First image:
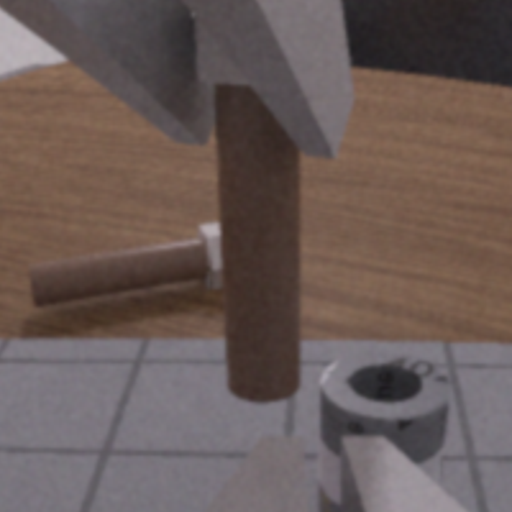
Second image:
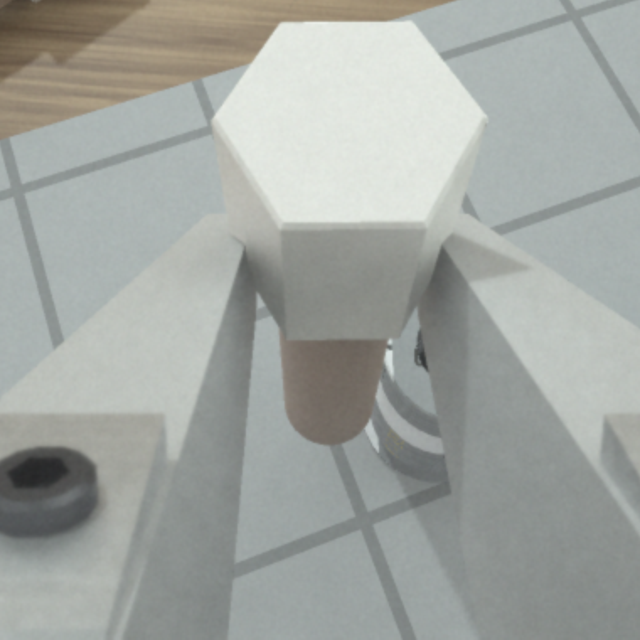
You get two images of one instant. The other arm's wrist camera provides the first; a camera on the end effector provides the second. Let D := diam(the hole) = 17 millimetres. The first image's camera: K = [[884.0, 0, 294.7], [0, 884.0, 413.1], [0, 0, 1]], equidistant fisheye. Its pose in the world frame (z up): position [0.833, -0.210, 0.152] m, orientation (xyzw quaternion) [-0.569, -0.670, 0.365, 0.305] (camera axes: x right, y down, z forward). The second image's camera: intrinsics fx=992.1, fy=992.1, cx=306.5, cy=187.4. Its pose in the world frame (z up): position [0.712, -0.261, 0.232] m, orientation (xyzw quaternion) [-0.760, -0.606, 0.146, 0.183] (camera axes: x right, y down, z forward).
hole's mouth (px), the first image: (385, 382)
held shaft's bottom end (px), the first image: (264, 383)
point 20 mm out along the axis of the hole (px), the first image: (389, 303)
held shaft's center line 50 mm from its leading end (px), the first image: (258, 171)
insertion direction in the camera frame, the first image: [0.01, 0.84, 0.55]
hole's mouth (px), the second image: (460, 345)
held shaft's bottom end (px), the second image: (328, 400)
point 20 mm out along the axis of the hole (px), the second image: (476, 310)
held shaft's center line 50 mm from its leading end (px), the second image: (335, 308)
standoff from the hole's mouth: 0 mm
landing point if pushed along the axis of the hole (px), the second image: (328, 400)
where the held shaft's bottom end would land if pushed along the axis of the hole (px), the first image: (264, 383)

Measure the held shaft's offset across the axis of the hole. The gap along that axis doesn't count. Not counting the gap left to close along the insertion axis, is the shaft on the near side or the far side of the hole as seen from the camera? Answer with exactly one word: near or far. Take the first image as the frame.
near

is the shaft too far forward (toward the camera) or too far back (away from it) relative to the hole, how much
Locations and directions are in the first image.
too far forward, 1 mm

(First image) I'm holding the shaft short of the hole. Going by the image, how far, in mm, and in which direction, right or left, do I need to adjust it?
28 mm, right

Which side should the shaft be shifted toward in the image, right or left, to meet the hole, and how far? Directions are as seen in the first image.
Right, 28 mm
